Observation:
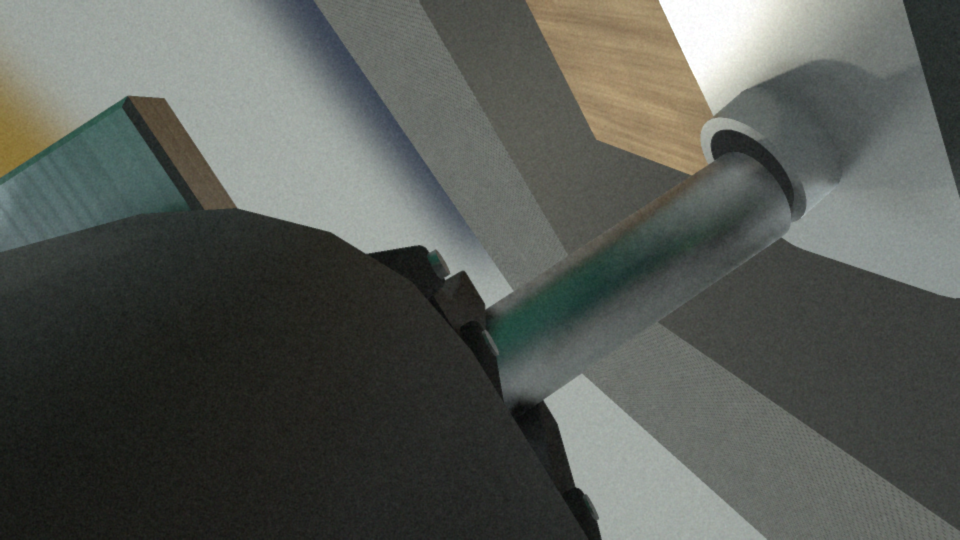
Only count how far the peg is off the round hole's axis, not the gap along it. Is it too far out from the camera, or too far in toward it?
Too far out from the camera, 3.9 mm.

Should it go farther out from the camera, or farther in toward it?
Farther in toward the camera, 3.9 mm.

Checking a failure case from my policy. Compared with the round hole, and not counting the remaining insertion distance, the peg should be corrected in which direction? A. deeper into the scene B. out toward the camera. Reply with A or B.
B

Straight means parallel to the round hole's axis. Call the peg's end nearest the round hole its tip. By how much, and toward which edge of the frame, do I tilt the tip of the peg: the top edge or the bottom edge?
7.2° toward the top edge

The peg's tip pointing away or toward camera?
away

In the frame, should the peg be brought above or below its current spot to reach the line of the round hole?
Above
